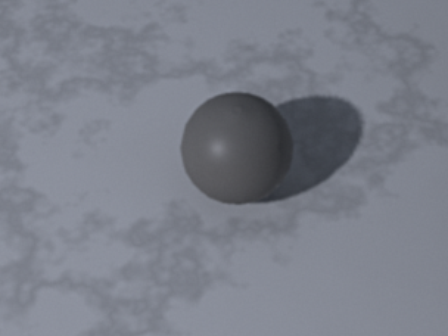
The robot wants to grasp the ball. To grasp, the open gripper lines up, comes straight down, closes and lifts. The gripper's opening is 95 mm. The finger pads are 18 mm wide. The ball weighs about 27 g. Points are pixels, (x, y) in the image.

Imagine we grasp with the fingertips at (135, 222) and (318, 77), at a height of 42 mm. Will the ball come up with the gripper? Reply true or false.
false
